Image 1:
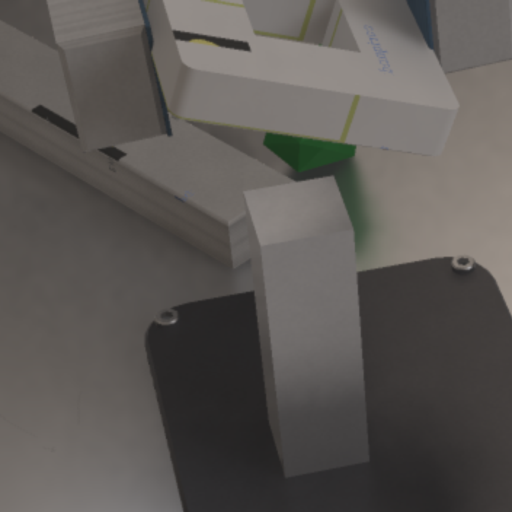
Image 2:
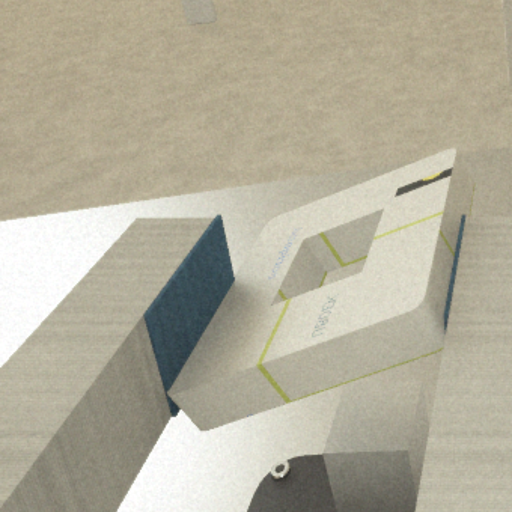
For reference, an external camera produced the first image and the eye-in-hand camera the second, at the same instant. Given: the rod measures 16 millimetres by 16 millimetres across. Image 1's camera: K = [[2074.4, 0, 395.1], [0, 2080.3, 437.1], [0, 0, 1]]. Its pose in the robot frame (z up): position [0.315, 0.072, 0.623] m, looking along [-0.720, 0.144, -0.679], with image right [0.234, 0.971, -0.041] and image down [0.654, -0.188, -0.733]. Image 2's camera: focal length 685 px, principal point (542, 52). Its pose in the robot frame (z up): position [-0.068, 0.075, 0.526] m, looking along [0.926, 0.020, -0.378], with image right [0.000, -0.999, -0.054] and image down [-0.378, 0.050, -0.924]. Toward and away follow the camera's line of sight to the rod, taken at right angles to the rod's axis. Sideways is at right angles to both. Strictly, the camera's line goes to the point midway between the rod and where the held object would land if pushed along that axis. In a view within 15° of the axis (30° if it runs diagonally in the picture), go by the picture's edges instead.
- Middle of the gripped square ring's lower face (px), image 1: (282, 63)
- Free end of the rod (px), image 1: (297, 210)
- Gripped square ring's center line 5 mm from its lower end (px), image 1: (290, 36)
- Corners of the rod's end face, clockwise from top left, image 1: (243, 191), (333, 175), (353, 229), (260, 246)
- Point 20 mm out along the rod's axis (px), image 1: (288, 111)
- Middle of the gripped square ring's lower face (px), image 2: (355, 290)
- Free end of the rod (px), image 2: (374, 414)
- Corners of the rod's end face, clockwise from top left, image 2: (345, 382), (422, 379), (408, 450), (322, 453)
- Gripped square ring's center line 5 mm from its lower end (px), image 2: (341, 270)
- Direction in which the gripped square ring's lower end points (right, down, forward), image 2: [0.40, 0.84, 0.36]
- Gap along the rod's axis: 29.9 mm
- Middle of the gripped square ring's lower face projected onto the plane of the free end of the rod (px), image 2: (378, 409)
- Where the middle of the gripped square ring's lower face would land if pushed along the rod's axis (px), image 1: (295, 214)
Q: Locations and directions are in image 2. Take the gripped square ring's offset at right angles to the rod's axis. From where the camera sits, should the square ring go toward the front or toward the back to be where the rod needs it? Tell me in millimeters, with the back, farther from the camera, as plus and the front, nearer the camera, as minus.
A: -0.8 mm
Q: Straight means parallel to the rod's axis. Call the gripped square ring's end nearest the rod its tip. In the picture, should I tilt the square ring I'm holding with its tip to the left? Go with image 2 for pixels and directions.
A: Yes
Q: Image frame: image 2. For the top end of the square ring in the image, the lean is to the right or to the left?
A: left
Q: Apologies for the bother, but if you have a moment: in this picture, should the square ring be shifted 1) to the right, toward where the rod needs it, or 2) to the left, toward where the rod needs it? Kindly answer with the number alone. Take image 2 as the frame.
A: 2
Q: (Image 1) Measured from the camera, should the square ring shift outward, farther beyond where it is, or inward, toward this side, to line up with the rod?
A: Outward
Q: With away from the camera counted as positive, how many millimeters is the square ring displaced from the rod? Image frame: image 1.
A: -1.1 mm
